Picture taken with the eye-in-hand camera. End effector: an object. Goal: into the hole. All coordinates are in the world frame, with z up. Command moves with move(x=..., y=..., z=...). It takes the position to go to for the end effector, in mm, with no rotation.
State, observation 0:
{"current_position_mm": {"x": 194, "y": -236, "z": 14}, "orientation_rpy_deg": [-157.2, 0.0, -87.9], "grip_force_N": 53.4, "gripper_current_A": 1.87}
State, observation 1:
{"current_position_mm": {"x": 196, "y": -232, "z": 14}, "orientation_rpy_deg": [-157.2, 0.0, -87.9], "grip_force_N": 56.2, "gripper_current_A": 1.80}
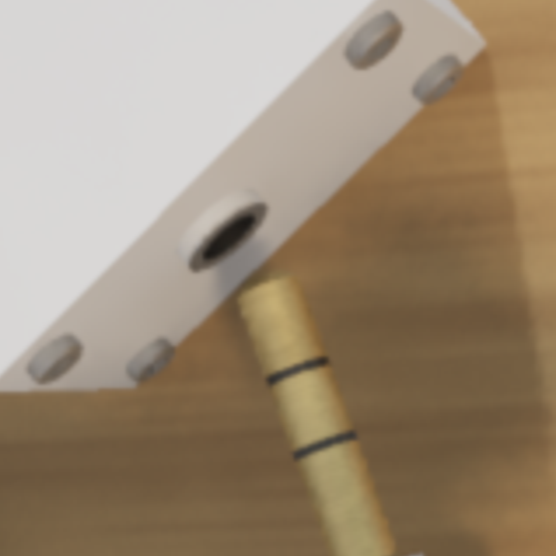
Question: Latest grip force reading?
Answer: 56.2 N

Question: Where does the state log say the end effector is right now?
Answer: {"x": 196, "y": -232, "z": 14}
